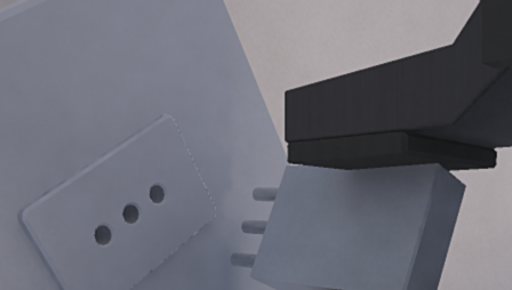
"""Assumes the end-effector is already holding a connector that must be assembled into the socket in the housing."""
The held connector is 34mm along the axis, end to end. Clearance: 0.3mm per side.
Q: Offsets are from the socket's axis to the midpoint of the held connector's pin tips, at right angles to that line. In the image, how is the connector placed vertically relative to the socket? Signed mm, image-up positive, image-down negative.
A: -2.0 mm
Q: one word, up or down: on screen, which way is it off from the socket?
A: down
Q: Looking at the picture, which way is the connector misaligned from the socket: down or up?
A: Down
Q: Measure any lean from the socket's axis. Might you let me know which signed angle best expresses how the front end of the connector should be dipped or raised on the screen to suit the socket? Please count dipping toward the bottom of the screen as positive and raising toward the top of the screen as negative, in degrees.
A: +2.8°
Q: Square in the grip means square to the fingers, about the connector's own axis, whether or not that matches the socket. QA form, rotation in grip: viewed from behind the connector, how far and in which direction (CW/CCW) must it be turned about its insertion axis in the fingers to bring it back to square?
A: 21.5° CCW
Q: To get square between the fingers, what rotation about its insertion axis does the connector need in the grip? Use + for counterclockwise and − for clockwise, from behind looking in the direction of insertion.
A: 21.5°
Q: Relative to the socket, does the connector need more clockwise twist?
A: Yes.
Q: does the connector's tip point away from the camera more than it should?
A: yes
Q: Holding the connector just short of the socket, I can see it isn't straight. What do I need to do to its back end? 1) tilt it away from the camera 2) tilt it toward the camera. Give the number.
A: 1
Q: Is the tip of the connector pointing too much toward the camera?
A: No
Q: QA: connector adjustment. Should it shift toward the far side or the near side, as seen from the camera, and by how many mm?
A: Near side, 17.7 mm
